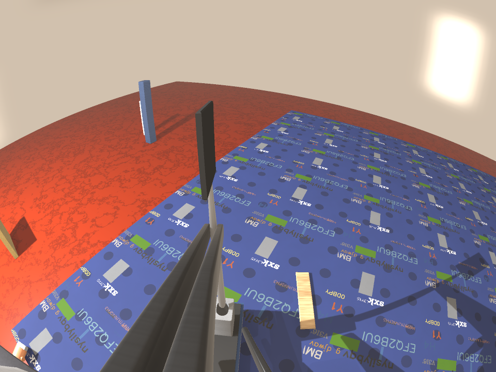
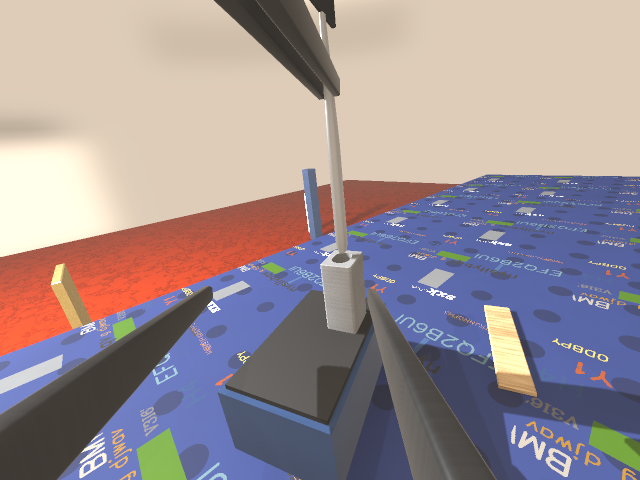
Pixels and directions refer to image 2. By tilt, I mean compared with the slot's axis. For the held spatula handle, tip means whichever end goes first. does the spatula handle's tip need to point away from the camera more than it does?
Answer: yes
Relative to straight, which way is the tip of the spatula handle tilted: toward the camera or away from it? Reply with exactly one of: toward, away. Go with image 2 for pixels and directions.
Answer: toward
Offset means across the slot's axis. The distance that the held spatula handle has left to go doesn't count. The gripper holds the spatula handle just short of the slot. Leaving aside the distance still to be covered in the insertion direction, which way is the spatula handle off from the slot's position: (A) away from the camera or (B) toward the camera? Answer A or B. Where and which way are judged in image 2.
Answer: A
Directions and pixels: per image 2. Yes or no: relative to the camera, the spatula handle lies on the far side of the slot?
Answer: Yes
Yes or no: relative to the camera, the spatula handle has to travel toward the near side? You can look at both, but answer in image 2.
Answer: Yes
